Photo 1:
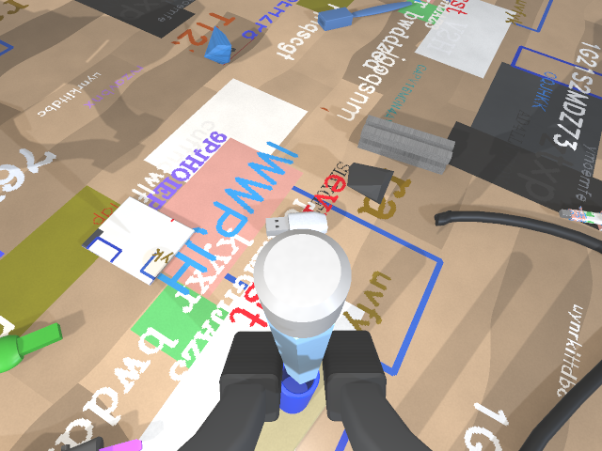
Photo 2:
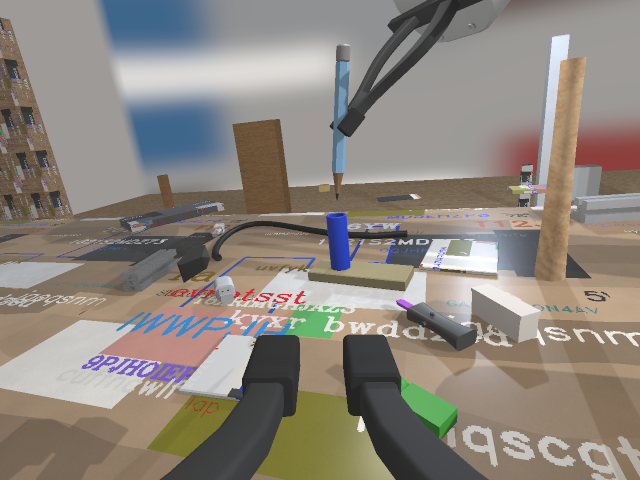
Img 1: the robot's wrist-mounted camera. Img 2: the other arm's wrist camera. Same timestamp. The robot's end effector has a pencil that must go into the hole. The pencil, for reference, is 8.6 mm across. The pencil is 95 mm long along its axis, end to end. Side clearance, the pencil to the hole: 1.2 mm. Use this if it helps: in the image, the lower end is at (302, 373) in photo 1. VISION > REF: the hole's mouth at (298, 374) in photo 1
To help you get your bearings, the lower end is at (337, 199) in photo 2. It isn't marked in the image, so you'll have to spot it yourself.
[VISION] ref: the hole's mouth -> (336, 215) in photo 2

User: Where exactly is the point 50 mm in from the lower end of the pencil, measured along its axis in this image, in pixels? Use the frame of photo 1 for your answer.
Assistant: (302, 349)

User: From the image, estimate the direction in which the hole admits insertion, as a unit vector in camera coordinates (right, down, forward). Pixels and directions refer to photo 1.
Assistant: [-0.06, 0.53, 0.84]

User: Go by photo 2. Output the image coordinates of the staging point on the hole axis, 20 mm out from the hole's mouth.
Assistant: (333, 186)

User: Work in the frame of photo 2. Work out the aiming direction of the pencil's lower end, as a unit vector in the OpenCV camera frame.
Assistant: [-0.02, 0.94, 0.35]

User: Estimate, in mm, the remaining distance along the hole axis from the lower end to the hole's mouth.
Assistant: 10.4 mm

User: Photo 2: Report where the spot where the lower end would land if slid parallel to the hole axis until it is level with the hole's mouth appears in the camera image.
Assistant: (338, 214)

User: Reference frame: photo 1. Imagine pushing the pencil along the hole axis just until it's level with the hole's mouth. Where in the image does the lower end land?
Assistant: (300, 380)

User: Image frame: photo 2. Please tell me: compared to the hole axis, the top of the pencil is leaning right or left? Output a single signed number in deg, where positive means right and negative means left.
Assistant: +7

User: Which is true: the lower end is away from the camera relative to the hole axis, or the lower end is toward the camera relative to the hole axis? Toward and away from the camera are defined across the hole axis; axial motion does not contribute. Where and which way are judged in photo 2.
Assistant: away

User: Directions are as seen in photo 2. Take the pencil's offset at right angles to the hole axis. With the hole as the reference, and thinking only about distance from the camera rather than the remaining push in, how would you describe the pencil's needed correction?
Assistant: Closer to the camera

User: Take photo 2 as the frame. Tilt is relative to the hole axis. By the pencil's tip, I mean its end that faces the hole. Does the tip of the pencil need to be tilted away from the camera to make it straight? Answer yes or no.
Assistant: no

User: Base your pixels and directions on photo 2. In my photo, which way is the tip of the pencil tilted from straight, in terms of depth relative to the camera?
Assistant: Away from the camera
